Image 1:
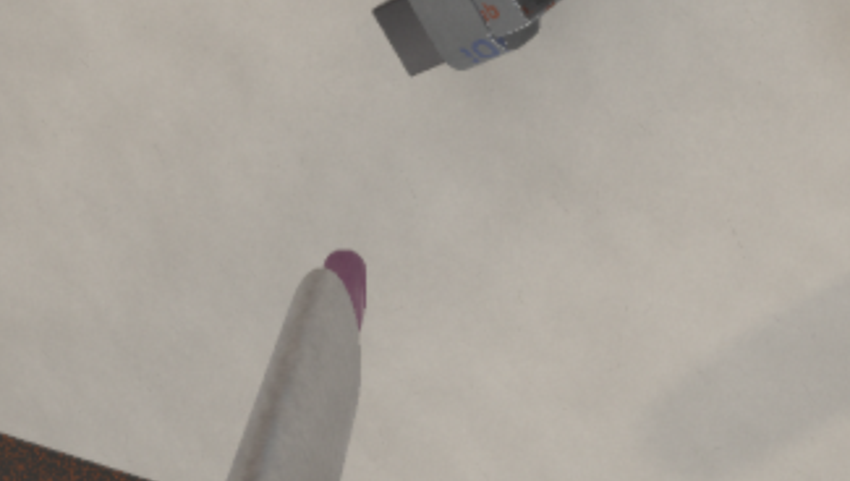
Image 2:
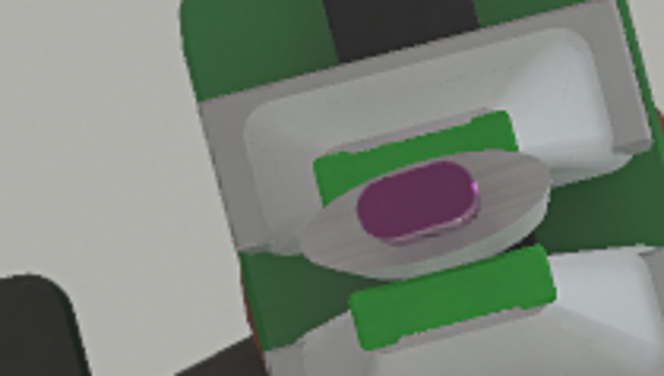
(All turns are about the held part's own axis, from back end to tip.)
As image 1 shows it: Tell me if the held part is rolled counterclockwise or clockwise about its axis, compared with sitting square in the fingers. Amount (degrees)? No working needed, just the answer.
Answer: Clockwise, 3 degrees
